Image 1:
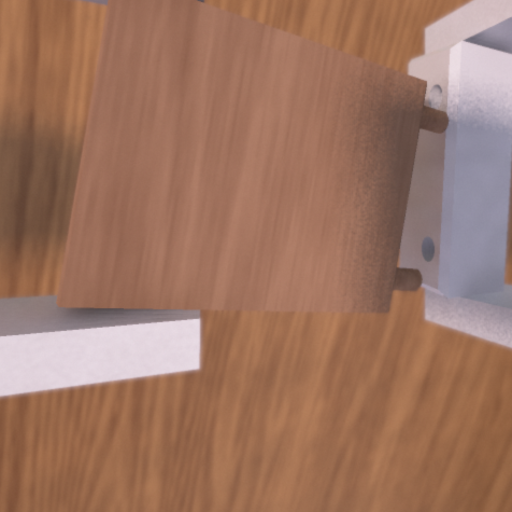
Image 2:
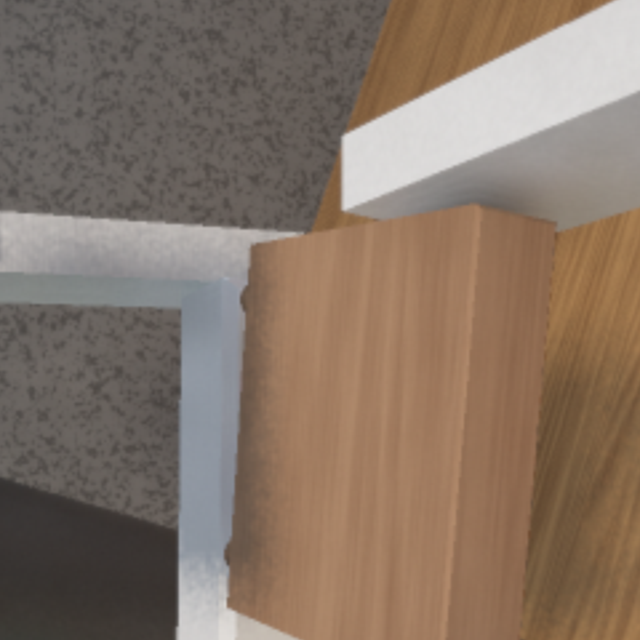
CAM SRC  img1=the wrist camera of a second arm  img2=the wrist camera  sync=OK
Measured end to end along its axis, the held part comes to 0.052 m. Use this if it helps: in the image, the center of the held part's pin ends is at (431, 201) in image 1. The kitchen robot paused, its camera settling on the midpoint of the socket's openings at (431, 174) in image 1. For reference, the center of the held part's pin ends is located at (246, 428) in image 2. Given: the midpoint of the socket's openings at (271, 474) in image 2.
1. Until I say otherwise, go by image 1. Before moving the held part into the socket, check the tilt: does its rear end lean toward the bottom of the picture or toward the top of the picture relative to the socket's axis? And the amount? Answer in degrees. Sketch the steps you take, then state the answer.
Leading end at (431, 201)
50 mm back along its center line: (109, 143)
If it were straight, that would be at (104, 194)
The difference has a component of 50.8 px toward the top of the picture
At about 7.61 px/mm, that's 50.8 / 7.61 = 6.7 mm
Its rear end leans asin(6.7 / 50) = 8° that way, so its leading end points toward the bottom of the picture
Final answer: 8° up

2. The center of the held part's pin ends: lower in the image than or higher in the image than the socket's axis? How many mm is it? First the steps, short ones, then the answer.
Leading end at (431, 201), socket at (431, 174)
Gap along the axis ≈ 2.4 mm
Pushed straight in, it lands at (441, 202)
Its miss has a component of 27.4 px toward the bottom of the picture
Scale that way ≈ 4.99 px/mm
Offset = 27.4 / 4.99 = 5.5 mm
Final answer: 5.5 mm lower

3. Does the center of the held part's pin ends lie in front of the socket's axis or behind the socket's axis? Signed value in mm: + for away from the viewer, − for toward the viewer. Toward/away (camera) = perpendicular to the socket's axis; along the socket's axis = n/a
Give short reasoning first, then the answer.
Image 1: leading end at (431, 201), socket at (431, 174)
Image 2: leading end at (246, 428), socket at (271, 474)
Let g be the gap along the axis, d the offset away from image 1's camera, and s the offset downward in image 1
s ≈ 5.5 mm
In image 1 it looks -0.3 mm out along the axis: 0.86 g + 0.51 d - 0.02 s = -0.3
In image 2 it looks -2.3 mm out along the axis: 0.41 g + 0.9 d + 0.12 s = -2.3
Solving: g = 2.4 mm, d = -4.4 mm
Final answer: -4.4

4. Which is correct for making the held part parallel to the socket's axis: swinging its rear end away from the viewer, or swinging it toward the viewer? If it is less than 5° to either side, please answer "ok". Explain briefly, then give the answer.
If it were straight, the held part would be seen about 59° from end-on
It's seen about 60° from end-on
Its rear end leans 60 - 59 = 1° away from the viewer, so its leading end points toward the viewer
Final answer: ok

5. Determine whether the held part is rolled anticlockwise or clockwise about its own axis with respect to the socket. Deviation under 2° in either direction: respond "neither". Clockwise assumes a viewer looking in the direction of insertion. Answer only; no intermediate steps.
neither

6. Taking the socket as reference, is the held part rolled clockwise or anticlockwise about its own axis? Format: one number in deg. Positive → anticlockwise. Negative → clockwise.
0

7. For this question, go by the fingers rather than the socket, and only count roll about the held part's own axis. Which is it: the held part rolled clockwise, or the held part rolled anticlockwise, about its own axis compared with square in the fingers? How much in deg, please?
0°
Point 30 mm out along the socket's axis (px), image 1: (276, 164)
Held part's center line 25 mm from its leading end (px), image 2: (345, 440)
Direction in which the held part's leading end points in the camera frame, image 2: [-0.59, -0.13, 0.80]
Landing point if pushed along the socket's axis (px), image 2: (238, 429)
